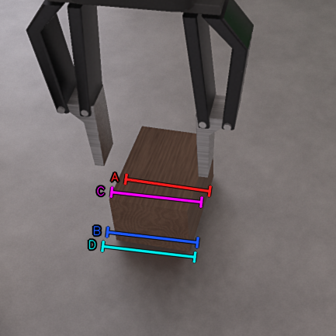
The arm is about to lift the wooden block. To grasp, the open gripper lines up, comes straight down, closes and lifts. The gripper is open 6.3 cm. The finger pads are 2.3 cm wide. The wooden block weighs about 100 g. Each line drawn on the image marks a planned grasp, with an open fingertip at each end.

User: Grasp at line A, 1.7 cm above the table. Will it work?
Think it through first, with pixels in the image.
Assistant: Open fingertips: (125, 179) and (209, 191)
Way in: clear.
The fingers overlap it by 2.5 cm from their tips.
Width at the pads: 5.3 cm
Once gripped, the pads press on it head-on.
Weight: about 100 g
Center of mass: (165, 187), 0.6 cm horizontally from the middle of where it's gripped
The pads can hold that.
Answer: Yes
